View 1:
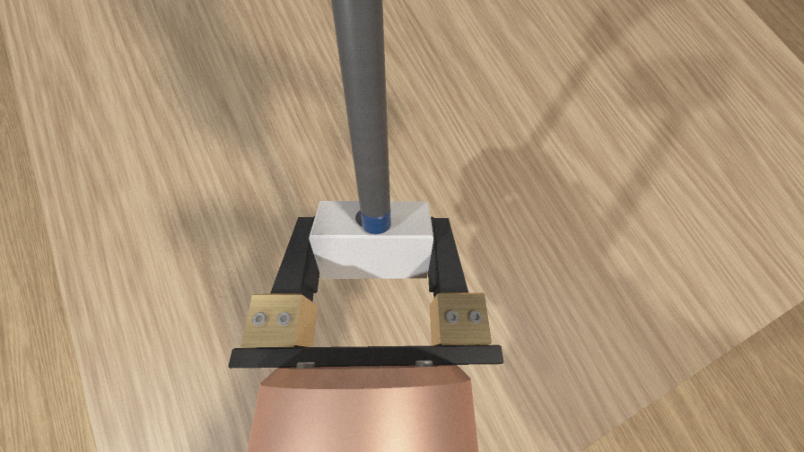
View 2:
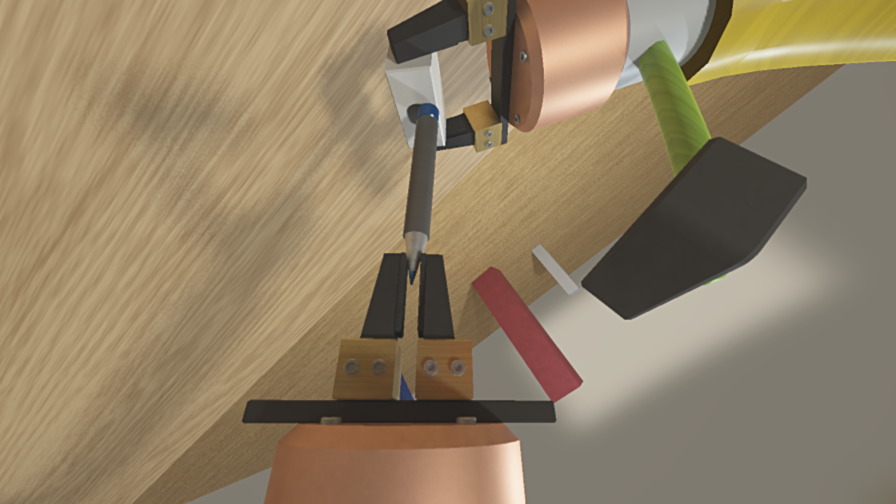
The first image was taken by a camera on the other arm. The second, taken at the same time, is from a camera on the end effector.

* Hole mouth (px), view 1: x=371, y=217
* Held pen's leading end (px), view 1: x=376, y=226
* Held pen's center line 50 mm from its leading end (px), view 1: x=364, y=82
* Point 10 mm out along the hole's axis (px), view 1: x=370, y=197
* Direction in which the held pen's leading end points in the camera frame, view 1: [0.00, 0.73, 0.69]
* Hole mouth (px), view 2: x=418, y=114
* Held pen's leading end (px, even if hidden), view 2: x=428, y=110
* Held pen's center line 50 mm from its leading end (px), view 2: x=420, y=193
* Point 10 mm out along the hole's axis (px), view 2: x=417, y=128
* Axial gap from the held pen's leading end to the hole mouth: 1 mm
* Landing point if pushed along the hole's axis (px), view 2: x=428, y=109
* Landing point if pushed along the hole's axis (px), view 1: x=377, y=227
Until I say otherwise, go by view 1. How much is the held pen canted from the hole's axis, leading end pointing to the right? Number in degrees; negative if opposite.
+2
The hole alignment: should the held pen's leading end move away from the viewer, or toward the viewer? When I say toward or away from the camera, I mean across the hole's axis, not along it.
Away
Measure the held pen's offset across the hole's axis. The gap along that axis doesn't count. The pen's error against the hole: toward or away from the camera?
Toward
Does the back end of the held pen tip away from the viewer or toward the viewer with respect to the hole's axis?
Away
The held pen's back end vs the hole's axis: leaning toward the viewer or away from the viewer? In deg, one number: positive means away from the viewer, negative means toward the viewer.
+2
